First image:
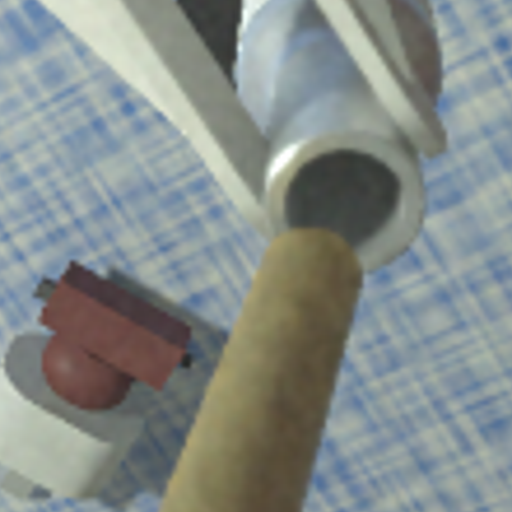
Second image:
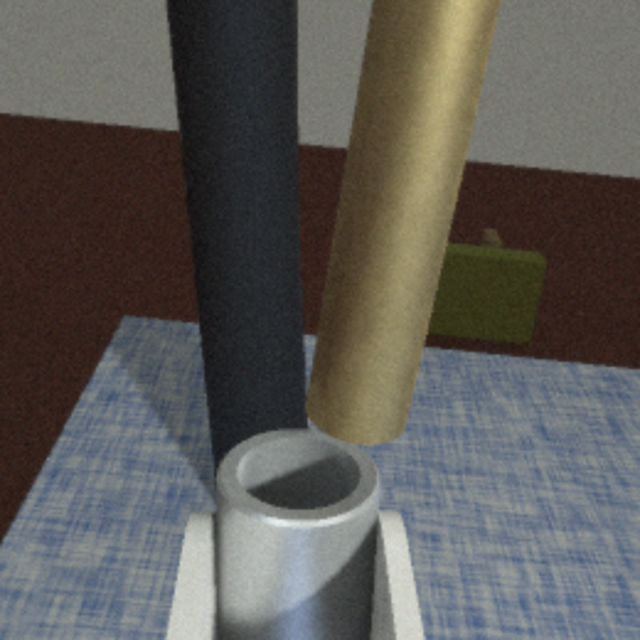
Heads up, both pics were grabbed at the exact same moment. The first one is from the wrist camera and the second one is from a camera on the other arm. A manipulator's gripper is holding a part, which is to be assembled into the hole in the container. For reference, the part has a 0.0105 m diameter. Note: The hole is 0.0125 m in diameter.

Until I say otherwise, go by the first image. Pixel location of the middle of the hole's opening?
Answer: [344, 205]
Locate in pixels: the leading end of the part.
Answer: [311, 274]
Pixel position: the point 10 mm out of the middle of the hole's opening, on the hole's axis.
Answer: [346, 246]
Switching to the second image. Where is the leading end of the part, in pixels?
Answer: [355, 412]
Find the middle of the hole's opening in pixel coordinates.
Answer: [298, 471]
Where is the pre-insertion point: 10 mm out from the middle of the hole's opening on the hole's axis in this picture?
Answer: [301, 383]
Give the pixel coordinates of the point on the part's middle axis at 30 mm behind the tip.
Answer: [410, 134]
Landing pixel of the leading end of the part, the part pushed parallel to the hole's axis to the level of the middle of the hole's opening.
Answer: [353, 456]
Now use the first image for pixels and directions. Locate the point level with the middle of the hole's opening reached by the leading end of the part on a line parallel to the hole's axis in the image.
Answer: [311, 252]
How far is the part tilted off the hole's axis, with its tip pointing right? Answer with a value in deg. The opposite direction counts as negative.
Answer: +7.9
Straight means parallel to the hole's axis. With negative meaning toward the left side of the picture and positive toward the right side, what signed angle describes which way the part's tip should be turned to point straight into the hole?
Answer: -7.9°
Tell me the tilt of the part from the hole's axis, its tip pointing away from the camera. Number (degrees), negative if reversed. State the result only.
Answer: +1.1
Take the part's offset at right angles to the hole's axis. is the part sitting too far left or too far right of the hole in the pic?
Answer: too far left
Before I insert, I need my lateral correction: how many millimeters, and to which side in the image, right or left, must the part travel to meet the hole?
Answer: 3 mm, right
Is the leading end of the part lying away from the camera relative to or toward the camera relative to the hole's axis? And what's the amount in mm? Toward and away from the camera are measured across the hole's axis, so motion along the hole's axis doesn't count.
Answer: away, 5 mm
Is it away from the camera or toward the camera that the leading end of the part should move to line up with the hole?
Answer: toward
